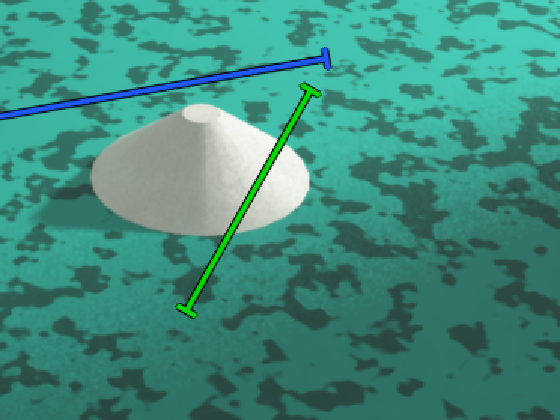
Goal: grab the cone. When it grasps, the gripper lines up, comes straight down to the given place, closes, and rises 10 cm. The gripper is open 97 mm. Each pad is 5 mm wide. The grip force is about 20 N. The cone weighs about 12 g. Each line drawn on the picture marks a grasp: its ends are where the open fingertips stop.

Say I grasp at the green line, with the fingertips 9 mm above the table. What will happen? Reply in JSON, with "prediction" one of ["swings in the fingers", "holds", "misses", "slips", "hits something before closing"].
{"prediction": "misses"}
